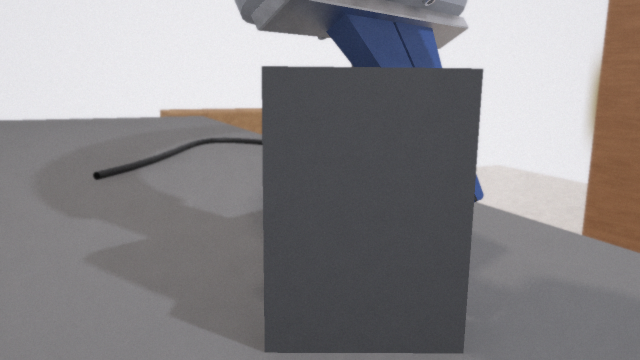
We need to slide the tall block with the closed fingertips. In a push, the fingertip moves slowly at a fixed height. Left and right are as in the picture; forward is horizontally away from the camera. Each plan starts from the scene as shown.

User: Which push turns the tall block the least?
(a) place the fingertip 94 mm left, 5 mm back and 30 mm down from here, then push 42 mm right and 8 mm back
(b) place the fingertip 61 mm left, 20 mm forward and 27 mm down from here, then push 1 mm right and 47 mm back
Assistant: (a)

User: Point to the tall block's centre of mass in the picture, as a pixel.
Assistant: [364, 209]

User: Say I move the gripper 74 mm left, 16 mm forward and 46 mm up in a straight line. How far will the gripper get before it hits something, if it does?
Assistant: All the way
